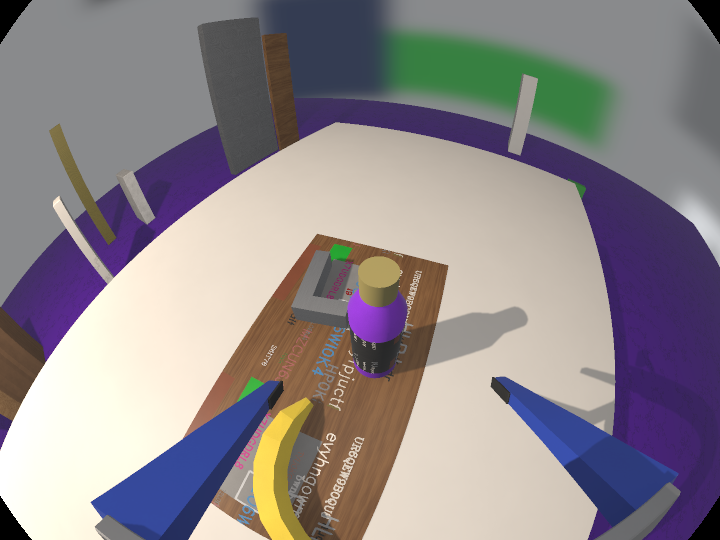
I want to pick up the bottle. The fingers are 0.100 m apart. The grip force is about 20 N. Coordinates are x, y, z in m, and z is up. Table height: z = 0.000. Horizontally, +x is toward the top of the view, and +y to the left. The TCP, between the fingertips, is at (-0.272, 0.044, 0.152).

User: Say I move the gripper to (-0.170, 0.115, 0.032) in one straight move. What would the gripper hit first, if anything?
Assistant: The bottle

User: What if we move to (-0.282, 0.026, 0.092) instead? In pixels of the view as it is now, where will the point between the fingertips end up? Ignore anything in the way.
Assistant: (411, 426)

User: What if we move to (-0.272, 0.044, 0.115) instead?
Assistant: (385, 406)

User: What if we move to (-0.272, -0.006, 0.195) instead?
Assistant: (532, 338)

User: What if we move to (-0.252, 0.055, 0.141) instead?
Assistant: (365, 359)

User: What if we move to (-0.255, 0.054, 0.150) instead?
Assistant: (367, 357)

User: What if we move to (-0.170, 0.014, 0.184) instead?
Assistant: (428, 199)

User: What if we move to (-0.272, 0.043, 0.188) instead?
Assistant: (399, 359)

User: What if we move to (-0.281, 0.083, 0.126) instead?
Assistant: (313, 416)
